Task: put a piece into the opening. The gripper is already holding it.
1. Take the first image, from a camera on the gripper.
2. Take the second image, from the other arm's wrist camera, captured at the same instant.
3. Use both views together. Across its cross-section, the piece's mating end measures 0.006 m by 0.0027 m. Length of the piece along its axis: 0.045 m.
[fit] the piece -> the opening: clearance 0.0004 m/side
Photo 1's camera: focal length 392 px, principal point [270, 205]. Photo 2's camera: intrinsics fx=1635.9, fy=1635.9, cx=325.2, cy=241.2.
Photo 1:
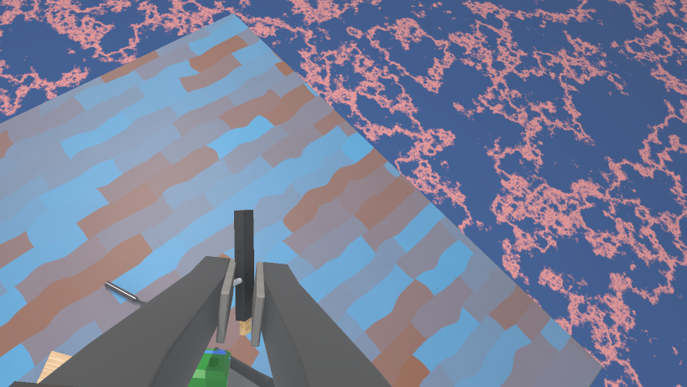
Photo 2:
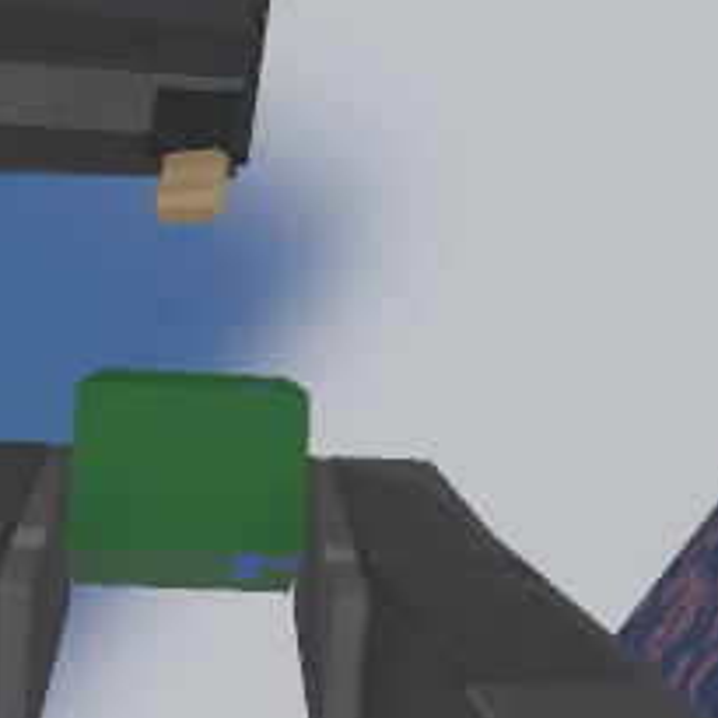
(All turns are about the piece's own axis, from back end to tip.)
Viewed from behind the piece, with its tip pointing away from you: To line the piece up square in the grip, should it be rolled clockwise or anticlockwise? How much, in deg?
Anticlockwise, 26 deg
